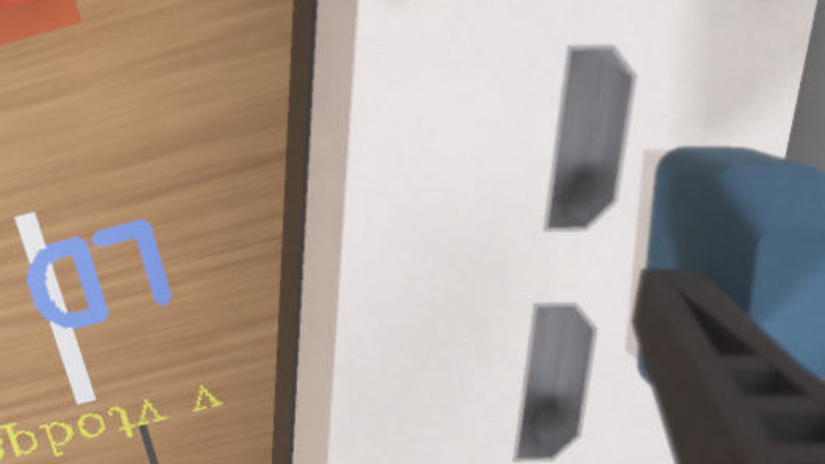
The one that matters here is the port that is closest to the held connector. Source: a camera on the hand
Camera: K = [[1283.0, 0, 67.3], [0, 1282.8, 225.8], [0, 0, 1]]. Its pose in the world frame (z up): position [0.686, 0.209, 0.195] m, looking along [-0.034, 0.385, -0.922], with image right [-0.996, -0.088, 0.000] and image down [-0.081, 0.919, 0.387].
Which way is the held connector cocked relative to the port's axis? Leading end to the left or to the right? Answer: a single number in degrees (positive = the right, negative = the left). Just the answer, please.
4
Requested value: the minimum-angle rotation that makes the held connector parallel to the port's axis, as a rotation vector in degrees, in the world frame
[-11, -5, 0]
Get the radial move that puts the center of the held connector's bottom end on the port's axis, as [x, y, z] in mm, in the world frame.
[1.9, -5.6, 0.0]
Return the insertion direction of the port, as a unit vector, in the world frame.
[0.00, 0.00, -1.00]
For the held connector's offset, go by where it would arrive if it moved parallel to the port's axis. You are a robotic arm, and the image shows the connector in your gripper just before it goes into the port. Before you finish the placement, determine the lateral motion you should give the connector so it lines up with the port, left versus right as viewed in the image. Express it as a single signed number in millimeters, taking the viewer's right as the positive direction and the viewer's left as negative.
-1.4 mm
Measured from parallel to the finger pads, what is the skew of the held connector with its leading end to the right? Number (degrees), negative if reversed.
4
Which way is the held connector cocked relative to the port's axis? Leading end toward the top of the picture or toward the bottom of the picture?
down
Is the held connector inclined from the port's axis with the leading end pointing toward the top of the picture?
no
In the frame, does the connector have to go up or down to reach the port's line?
It has to go up in the frame.
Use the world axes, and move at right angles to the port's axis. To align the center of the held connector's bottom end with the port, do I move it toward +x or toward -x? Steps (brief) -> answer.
Move to the right ≈ -1.4 mm, along [-1.00, -0.09, 0.00]
Move toward the bottom of the picture ≈ -5.7 mm, along [-0.09, 1.00, 0.00]
x: -1.4 × -1.0 + -5.7 × -0.09 = 1.9 mm
Final answer: +x
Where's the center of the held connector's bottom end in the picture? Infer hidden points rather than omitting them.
(667, 251)
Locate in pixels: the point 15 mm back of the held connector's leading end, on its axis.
(724, 282)
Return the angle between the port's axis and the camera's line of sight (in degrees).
29
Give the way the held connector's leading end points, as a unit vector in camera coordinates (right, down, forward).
[0.07, -0.19, 0.98]
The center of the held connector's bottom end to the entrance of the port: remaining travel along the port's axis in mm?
21.2 mm
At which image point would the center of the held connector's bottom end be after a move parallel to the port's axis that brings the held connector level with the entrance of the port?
(594, 183)
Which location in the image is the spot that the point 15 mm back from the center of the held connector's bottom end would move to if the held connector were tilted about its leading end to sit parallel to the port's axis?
(731, 311)
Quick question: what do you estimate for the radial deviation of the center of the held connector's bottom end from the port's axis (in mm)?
5.9
